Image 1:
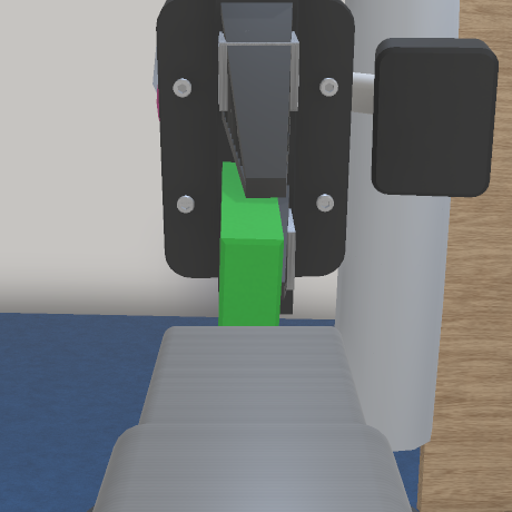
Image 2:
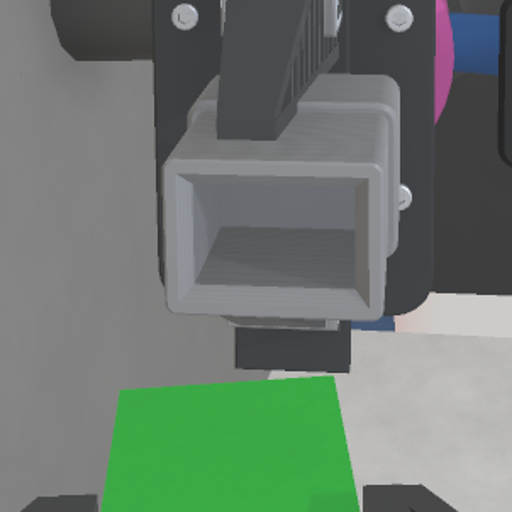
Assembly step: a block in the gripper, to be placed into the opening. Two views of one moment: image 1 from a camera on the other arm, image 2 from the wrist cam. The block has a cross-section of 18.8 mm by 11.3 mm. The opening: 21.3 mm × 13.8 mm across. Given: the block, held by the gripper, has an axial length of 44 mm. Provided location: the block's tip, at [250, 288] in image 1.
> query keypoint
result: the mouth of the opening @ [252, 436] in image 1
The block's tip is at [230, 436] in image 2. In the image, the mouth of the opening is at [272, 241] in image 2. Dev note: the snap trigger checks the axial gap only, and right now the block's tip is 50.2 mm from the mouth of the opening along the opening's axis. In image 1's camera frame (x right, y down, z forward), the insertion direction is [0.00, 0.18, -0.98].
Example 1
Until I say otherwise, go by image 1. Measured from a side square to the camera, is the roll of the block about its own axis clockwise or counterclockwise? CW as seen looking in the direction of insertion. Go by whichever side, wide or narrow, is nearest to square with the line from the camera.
Counterclockwise

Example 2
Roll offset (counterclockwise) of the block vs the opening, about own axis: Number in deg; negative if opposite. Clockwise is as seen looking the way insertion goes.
2

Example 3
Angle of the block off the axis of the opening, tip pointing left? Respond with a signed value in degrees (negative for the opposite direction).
-2

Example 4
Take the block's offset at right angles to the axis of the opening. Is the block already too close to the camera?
Yes

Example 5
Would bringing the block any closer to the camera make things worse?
Yes

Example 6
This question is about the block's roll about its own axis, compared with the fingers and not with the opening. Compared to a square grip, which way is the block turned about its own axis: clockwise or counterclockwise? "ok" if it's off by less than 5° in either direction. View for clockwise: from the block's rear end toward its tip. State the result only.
ok

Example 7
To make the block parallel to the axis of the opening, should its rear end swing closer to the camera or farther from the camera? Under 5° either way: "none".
Farther
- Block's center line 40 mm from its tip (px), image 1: [245, 206]
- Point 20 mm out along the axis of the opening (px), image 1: [252, 367]
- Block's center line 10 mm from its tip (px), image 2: [232, 501]
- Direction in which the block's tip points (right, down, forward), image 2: [-0.04, -0.17, 0.98]
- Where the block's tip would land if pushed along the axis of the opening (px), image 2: [287, 244]
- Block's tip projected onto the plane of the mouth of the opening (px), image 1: [249, 421]
